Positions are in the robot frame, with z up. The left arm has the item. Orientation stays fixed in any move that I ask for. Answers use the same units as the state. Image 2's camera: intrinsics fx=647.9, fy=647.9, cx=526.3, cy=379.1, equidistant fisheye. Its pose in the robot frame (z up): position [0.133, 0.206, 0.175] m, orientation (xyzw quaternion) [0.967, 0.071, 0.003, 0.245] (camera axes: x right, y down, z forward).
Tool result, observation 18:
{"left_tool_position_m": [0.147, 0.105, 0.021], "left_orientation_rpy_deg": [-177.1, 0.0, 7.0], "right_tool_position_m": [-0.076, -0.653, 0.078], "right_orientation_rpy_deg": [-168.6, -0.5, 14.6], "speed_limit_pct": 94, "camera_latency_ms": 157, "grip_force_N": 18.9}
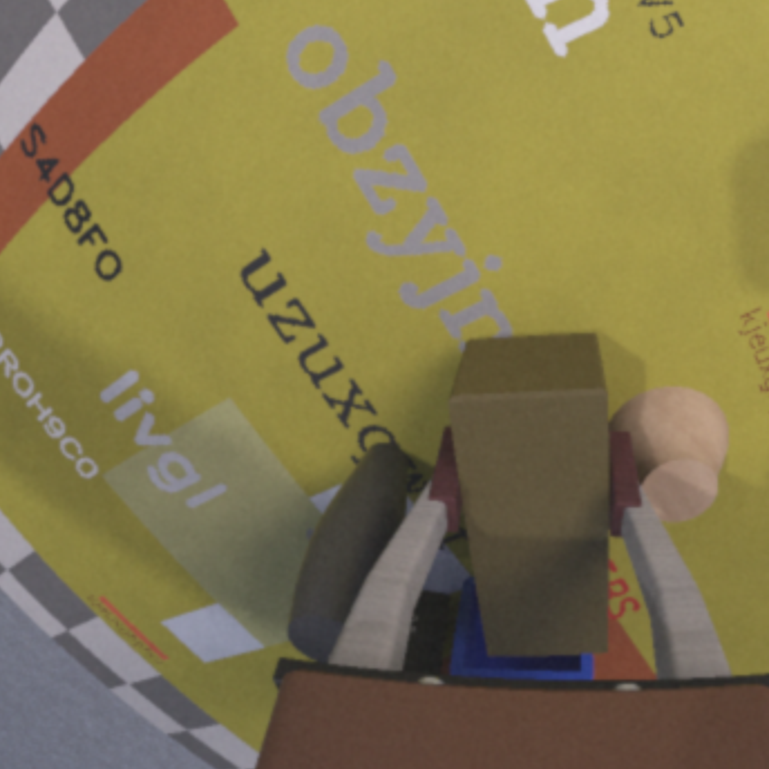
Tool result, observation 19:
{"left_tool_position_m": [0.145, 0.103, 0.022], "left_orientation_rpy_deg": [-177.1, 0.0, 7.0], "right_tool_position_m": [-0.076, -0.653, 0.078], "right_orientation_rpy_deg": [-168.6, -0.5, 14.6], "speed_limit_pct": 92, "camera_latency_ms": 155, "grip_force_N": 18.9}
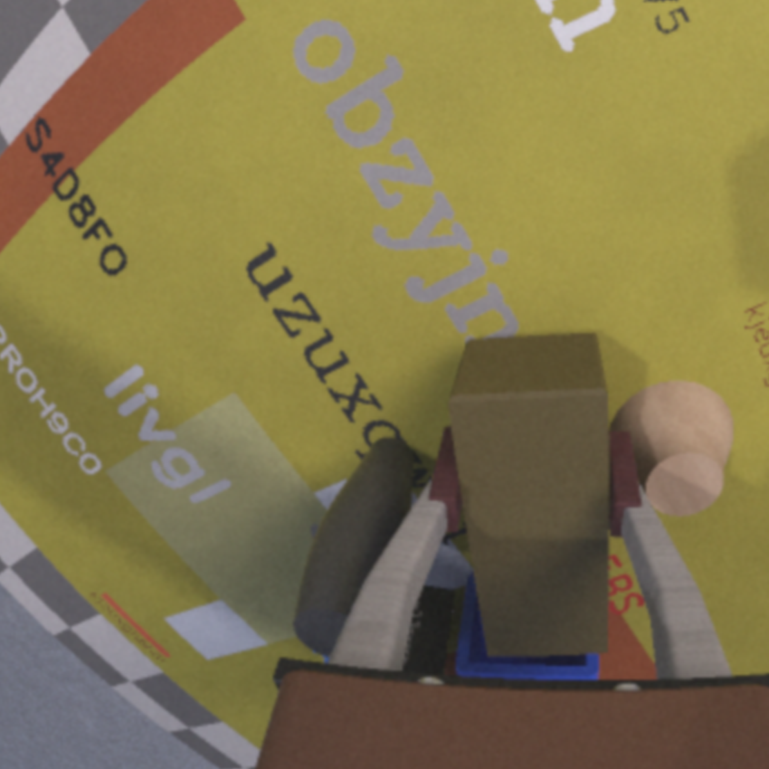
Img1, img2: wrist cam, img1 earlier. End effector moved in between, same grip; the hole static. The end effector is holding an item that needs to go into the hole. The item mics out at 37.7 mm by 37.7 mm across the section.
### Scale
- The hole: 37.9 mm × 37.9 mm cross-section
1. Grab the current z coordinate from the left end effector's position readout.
0.022 m
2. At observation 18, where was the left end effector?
[0.147, 0.105, 0.021]
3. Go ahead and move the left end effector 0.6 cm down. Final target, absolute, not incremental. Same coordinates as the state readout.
[0.145, 0.103, 0.016]
